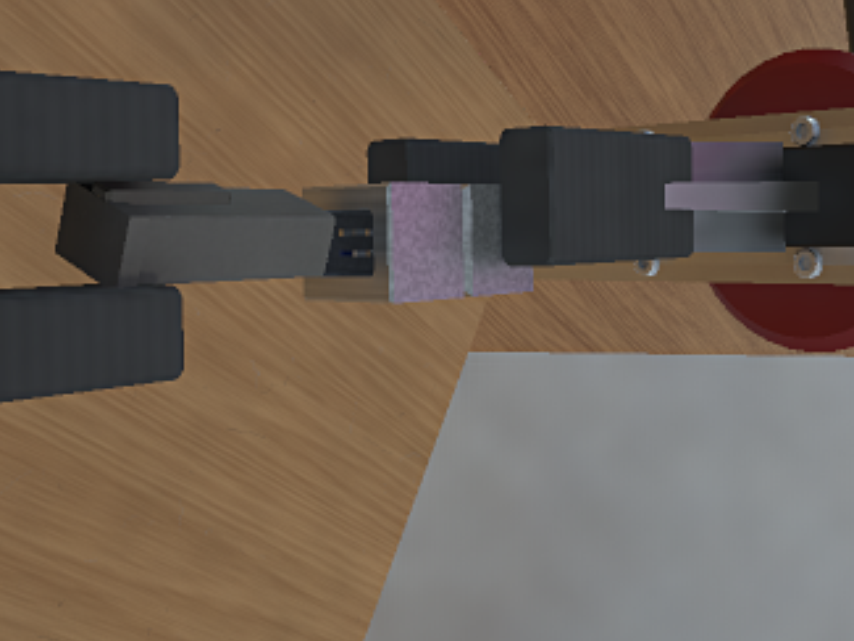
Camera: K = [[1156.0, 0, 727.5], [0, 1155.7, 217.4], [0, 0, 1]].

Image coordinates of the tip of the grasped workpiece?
(303, 232)
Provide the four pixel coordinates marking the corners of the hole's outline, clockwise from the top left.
(314, 211), (372, 208), (374, 277), (316, 276)
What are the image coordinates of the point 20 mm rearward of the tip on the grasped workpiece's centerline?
(136, 234)
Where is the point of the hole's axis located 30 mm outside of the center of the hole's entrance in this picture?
(80, 252)
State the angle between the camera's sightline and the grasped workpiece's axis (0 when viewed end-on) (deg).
53 degrees
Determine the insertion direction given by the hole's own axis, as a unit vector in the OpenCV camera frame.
[0.58, -0.01, 0.82]
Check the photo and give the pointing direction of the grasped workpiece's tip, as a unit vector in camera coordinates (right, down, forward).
[0.55, 0.00, 0.84]
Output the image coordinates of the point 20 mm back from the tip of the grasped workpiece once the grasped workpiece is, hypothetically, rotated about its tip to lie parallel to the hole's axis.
(132, 236)
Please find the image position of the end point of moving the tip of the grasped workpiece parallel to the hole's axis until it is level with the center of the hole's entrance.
(330, 231)
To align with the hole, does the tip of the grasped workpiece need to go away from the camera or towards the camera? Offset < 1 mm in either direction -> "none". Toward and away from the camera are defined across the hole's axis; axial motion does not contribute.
Towards
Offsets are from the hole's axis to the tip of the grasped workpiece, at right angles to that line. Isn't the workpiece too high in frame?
Yes
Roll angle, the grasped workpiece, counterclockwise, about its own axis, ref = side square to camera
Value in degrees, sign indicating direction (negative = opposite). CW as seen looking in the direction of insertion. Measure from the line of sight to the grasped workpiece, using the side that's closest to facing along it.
-20
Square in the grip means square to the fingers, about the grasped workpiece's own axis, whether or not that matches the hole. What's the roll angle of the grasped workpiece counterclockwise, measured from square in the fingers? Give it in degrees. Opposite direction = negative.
-20
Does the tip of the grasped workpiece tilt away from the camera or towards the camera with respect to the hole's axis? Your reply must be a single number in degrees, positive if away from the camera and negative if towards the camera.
2
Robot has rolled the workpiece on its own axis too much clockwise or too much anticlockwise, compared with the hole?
clockwise
